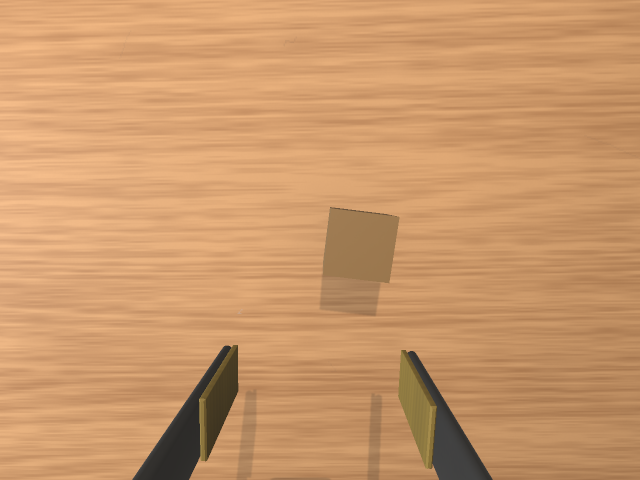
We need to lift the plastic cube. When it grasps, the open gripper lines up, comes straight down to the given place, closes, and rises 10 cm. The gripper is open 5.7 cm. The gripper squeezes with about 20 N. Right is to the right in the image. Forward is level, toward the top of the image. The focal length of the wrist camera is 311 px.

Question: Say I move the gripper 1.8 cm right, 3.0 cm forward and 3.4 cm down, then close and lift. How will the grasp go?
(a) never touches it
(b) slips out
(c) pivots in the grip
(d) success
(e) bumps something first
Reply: d
